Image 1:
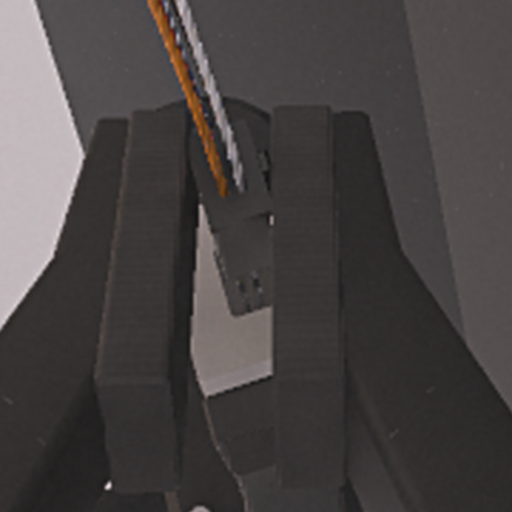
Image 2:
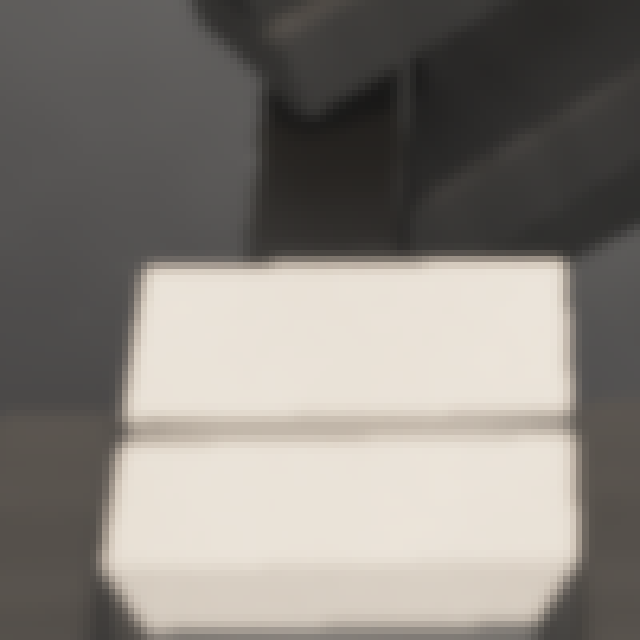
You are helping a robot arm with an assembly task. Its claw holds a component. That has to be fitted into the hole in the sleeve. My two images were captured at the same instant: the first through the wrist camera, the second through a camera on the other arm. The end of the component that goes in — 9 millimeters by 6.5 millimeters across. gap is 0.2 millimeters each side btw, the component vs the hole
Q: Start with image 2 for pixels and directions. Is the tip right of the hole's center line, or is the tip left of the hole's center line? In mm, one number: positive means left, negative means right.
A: 2.3
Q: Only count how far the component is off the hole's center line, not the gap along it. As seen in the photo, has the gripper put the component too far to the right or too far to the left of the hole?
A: It has put it too far to the left.
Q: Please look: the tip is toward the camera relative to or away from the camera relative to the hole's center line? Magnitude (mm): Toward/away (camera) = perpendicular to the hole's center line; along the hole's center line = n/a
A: away, 0.5 mm
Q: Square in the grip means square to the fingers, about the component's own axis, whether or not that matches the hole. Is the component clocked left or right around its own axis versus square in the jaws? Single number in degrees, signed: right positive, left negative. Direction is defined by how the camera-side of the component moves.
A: 16.3
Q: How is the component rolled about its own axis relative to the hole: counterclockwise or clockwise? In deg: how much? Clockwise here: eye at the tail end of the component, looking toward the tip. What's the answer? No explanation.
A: 0.0°
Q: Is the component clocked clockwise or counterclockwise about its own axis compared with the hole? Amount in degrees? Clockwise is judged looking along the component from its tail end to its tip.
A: 0.0°
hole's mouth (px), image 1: [247, 275]
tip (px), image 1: [240, 237]
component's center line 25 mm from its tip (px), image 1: [228, 177]
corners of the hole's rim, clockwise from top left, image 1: [212, 249], [261, 233], [283, 302], [232, 319]
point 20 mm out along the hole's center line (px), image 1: [239, 235]
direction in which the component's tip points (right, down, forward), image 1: [0.02, 0.47, 0.88]
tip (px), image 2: [326, 293]
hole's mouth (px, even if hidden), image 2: [362, 405]
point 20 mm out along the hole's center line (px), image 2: [371, 184]
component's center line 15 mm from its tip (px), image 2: [335, 139]
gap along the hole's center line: 10.1 mm
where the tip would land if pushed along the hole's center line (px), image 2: [319, 410]
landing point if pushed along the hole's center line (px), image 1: [244, 257]
